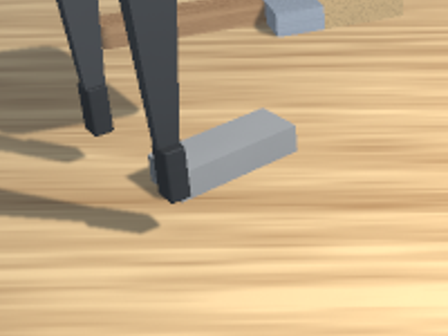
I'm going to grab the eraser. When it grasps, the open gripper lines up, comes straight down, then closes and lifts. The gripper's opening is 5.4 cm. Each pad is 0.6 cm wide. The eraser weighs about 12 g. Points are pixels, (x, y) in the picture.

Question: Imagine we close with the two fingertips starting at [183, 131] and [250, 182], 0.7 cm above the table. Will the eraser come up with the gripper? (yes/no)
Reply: yes
